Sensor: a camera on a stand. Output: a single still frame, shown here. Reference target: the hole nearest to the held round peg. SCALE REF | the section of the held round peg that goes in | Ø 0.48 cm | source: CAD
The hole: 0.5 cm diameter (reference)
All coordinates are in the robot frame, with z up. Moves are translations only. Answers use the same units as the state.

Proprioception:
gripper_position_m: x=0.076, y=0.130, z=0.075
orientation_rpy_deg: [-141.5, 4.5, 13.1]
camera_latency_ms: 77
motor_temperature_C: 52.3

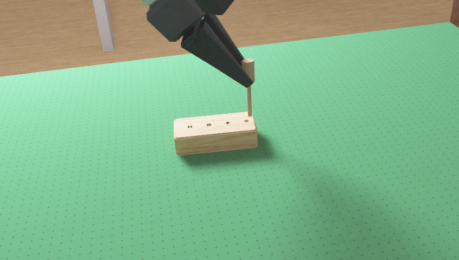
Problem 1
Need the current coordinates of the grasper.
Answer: x=0.076, y=0.130, z=0.075

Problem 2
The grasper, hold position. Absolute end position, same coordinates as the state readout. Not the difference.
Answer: x=0.076, y=0.130, z=0.075
